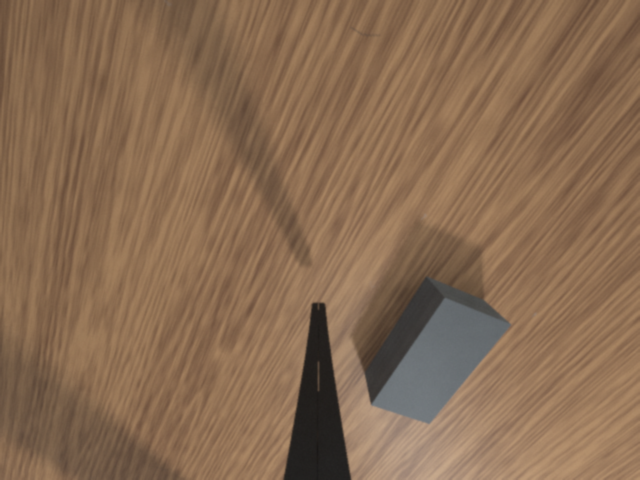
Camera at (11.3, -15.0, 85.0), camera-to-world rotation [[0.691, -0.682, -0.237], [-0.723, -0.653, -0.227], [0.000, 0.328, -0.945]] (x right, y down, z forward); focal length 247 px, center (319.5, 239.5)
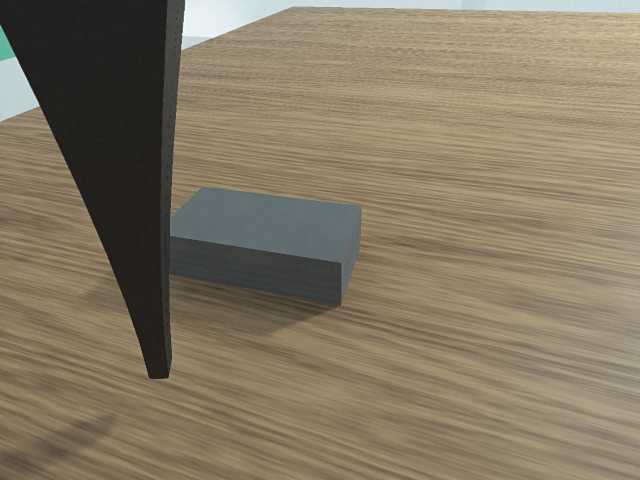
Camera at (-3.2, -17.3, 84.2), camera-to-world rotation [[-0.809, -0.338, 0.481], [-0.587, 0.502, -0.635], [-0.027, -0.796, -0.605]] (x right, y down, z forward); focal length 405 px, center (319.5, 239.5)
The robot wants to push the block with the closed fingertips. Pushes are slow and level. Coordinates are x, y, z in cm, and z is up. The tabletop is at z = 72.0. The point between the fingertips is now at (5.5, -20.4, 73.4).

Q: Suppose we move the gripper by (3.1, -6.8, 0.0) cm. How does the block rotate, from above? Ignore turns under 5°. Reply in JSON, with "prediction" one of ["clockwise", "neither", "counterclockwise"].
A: {"prediction": "clockwise"}
